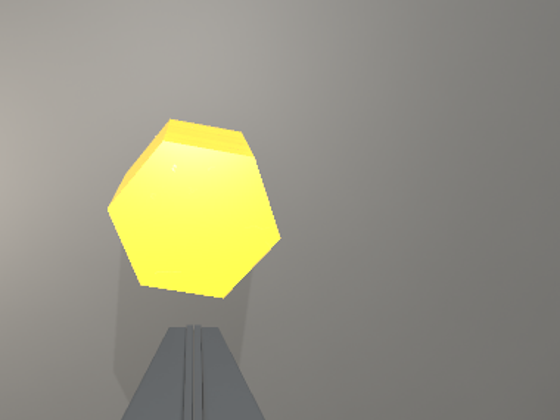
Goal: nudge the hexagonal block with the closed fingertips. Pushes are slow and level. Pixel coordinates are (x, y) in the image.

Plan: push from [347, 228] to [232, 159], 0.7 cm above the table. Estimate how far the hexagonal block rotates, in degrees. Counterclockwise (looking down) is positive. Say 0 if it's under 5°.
31

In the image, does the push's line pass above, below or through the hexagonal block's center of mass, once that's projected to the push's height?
Above it

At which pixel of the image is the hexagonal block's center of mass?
[194, 202]

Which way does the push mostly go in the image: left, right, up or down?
left
